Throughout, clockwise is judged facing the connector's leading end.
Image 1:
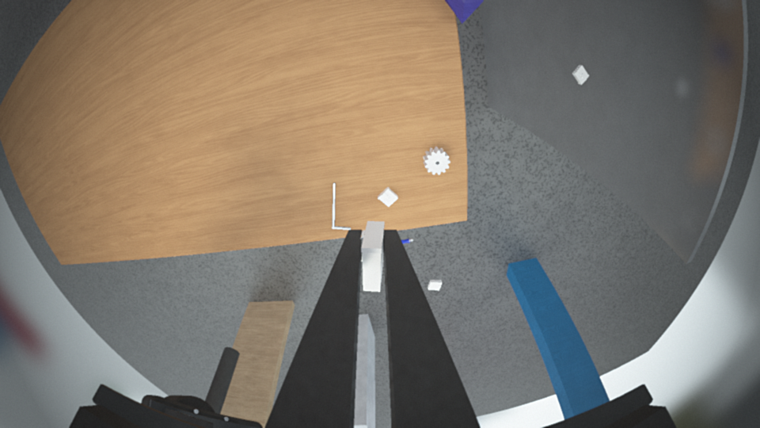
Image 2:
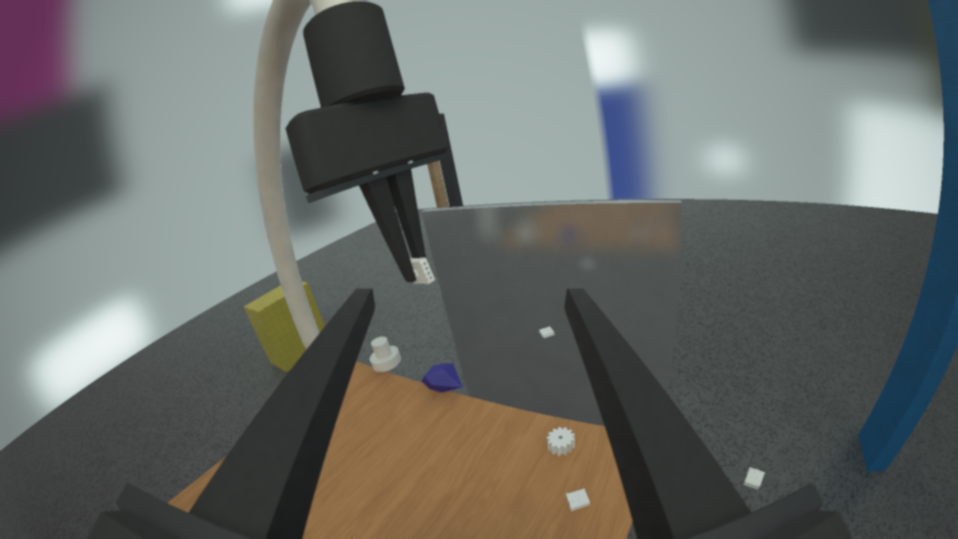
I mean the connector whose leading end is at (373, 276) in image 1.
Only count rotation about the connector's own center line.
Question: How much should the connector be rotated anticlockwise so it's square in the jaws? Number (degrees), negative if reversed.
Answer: -5
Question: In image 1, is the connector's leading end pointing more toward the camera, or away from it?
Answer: away
